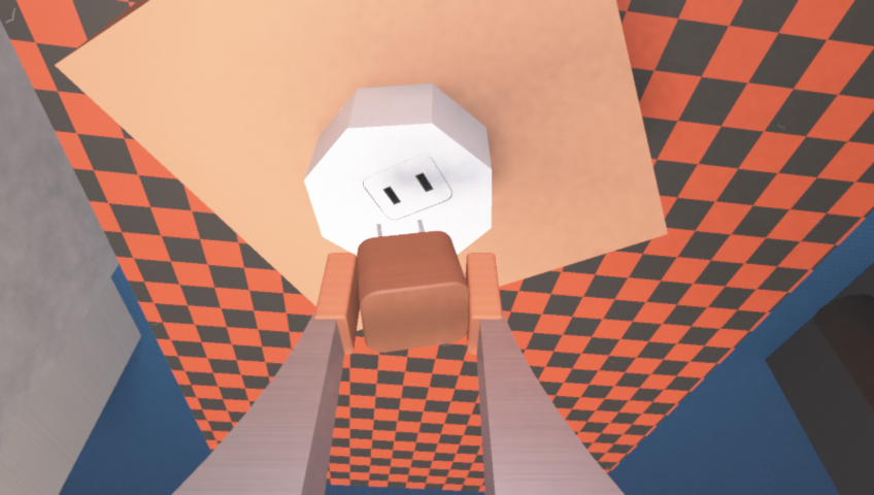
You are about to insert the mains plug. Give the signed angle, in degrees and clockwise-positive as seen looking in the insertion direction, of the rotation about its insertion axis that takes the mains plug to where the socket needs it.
-26.5°
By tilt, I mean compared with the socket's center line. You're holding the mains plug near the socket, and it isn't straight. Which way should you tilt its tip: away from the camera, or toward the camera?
toward
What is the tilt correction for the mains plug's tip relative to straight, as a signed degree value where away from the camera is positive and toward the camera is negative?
-10.2°
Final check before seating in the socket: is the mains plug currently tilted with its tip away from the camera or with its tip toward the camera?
It is tilted with its tip 10.2° away from the camera.
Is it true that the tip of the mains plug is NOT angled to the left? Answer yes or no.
no
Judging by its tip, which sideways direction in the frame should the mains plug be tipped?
Right
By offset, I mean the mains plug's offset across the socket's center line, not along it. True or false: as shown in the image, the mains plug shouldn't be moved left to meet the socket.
True
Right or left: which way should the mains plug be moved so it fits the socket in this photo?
right
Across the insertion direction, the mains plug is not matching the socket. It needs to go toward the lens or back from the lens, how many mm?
Toward the lens, 1 mm.
